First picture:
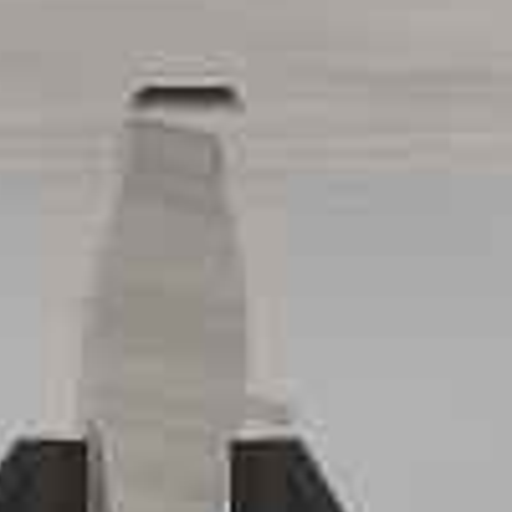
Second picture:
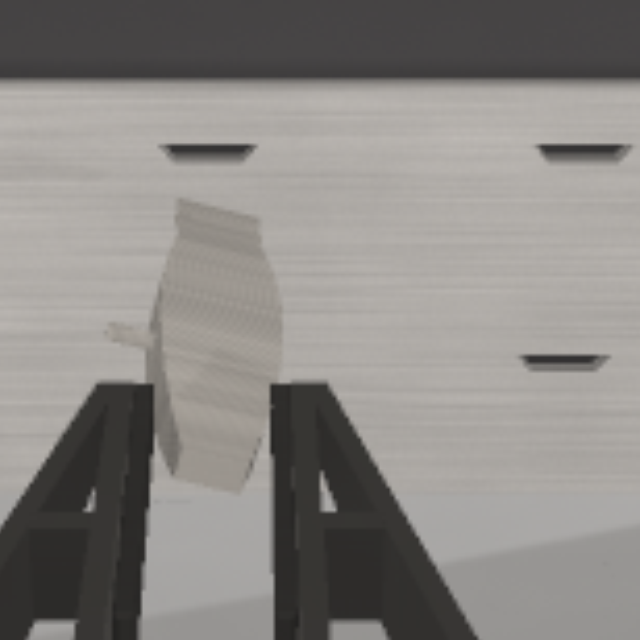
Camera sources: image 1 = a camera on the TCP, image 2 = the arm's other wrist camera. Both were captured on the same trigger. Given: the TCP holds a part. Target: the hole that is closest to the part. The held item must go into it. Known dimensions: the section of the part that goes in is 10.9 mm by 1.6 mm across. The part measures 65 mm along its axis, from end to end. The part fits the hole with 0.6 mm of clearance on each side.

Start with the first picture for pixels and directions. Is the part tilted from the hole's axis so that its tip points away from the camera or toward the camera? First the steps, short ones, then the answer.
If it were straight, the part would be seen about 27° from end-on
It's seen about 34° from end-on
Its back end leans 34 - 27 = 7° away from the camera, so its tip points toward the camera
Answer: Toward
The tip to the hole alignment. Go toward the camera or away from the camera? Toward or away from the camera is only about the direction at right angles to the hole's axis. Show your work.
The first picture: tip at (171, 130), hole at (186, 99)
The second picture: tip at (217, 212), hole at (208, 154)
Let g be the gap along the axis, d the offset away from the first picture's camera, and s the offset to the right in the first picture
s ≈ -1.4 mm
In the first picture it looks 3.1 mm out along the axis: 0.44 g + 0.9 d + 0.01 s = 3.1
In the second picture it looks 7.4 mm out along the axis: 0.46 g - 0.89 d + 0.02 s = 7.4
Solving: g = 11.7 mm, d = -2.3 mm
Answer: Away
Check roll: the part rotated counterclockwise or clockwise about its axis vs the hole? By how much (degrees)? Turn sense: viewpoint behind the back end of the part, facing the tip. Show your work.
Across its tip, its midline runs from (124, 118) to (219, 141)
Matched to the hole, that would run from (122, 129) to (220, 130)
So it's rolled about 15° clockwise
Answer: Clockwise, 15°
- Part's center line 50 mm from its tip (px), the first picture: (159, 463)
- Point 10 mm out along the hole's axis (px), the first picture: (185, 142)
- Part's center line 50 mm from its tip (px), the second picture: (212, 398)
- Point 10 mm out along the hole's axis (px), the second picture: (206, 190)
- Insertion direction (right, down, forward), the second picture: [0.00, -0.46, 0.89]
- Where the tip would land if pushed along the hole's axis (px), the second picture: (218, 169)
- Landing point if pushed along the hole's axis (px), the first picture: (173, 79)
